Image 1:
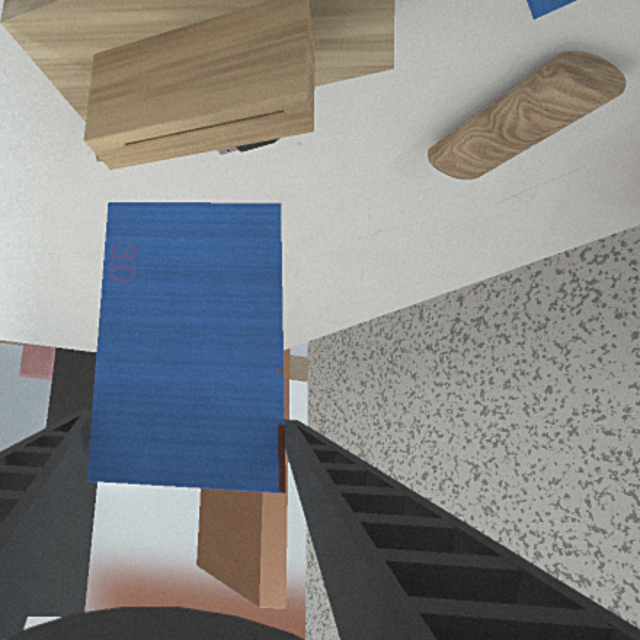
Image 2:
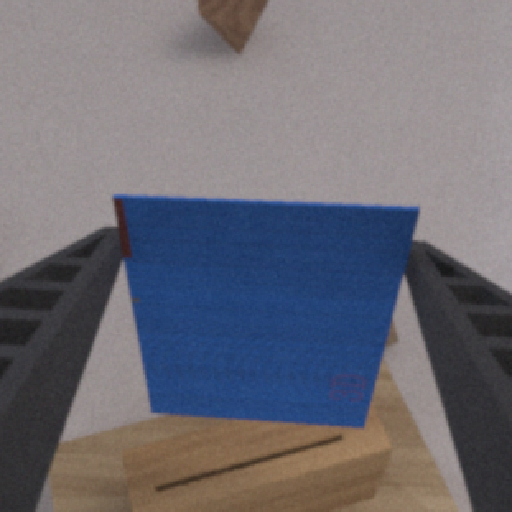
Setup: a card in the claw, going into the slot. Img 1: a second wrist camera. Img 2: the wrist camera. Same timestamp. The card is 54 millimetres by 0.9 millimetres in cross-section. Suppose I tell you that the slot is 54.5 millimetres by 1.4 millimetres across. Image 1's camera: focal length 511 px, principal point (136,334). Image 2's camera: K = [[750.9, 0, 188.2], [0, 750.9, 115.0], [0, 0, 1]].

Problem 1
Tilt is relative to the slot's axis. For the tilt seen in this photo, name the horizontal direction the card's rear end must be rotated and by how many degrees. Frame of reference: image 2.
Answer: Right, 2°
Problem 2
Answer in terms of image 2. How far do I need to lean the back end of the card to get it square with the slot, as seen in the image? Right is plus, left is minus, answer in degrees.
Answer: 2°
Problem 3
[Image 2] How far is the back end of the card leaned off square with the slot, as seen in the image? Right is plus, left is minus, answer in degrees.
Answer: -2°
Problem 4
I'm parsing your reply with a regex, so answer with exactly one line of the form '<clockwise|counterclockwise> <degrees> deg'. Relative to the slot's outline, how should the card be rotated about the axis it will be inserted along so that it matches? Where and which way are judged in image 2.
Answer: counterclockwise 20 deg
